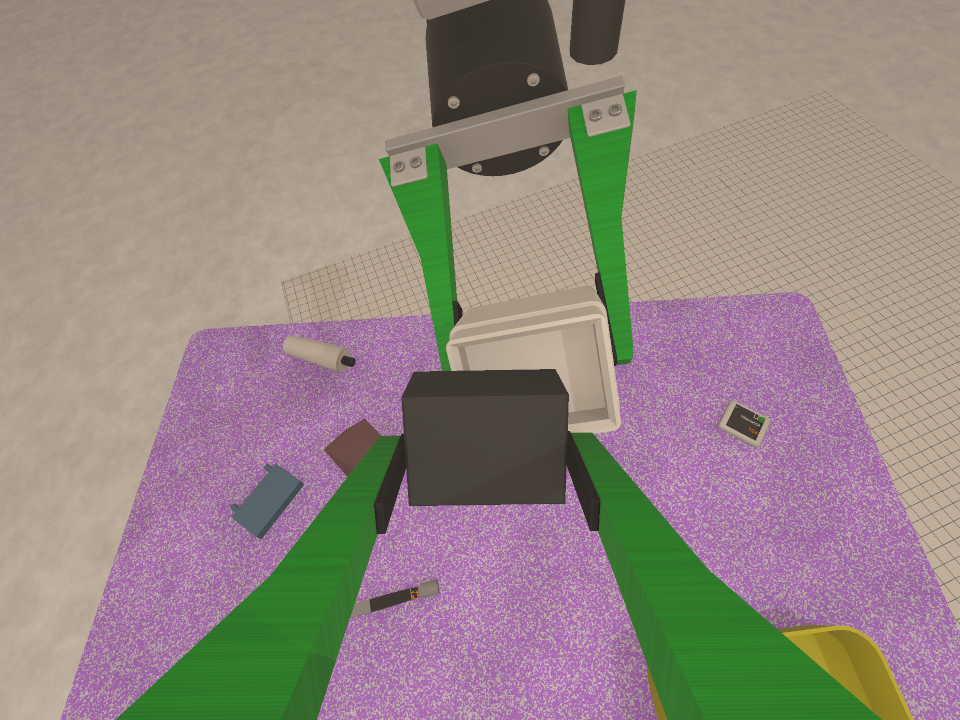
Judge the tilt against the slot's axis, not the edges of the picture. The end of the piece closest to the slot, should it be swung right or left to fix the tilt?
It should be swung right.
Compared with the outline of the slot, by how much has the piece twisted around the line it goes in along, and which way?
Clockwise, 11.2°.
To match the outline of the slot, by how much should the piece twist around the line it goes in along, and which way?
Anticlockwise, 11.2°.
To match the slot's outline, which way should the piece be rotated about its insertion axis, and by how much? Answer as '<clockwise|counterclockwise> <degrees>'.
counterclockwise 11.2
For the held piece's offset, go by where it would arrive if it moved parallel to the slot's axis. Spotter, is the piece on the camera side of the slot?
No
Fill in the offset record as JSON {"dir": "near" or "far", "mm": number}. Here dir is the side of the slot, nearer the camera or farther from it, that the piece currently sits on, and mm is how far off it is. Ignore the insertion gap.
{"dir": "far", "mm": 10.8}
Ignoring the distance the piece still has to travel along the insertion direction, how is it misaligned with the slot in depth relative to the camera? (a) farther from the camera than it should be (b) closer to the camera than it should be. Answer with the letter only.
a
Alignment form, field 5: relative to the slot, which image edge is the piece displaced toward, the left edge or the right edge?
Left edge
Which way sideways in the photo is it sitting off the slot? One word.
left
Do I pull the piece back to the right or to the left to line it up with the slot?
right
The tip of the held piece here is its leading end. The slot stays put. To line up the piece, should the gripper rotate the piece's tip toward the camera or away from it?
Rotate the tip 3.7° toward the camera.
